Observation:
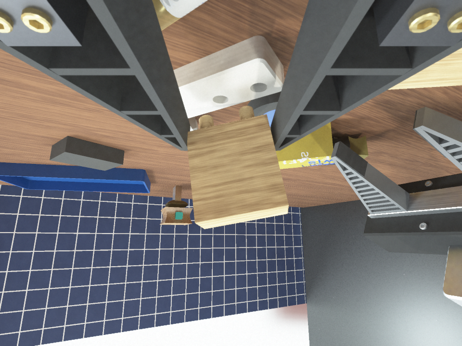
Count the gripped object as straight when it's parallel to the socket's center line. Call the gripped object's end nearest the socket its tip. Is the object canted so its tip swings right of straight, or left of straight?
Left
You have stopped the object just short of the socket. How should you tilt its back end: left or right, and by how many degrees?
Left, 8.5°
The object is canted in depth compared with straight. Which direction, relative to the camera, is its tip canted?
Away from the camera
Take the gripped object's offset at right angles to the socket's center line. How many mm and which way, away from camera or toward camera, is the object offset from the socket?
12 mm away from the camera.
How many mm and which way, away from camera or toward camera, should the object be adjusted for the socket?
12 mm toward the camera.
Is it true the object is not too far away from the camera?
No
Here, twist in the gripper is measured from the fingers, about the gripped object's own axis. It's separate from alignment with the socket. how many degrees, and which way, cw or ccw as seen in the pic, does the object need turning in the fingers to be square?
9.9° cw
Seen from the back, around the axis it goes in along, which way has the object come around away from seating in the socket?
Clockwise
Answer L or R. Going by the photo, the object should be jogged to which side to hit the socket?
R
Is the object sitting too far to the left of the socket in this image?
Yes
